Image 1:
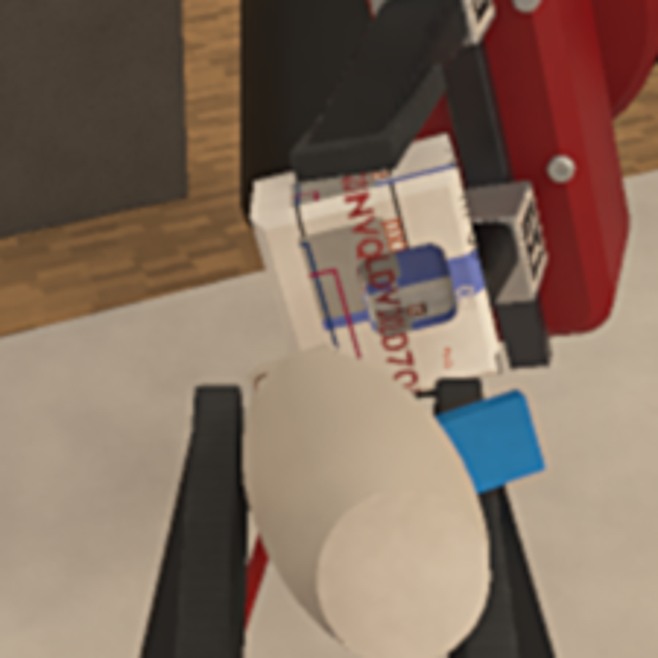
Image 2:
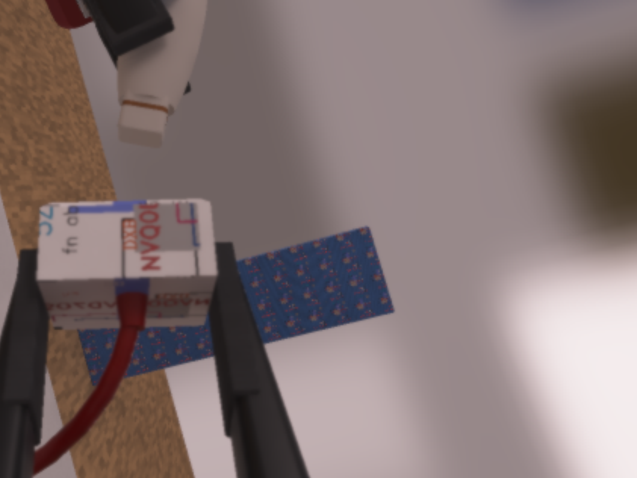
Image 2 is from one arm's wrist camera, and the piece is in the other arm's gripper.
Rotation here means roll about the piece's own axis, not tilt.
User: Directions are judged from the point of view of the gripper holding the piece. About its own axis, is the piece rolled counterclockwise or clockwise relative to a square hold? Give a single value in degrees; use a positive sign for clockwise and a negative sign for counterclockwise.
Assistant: -15
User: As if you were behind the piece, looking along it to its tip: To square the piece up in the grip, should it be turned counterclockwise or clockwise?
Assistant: Clockwise
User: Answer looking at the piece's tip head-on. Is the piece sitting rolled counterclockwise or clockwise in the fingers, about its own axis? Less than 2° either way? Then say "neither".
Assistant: Clockwise
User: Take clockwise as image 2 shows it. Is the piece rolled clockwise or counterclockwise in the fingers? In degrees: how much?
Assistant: 15° clockwise
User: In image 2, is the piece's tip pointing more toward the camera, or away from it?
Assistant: Toward
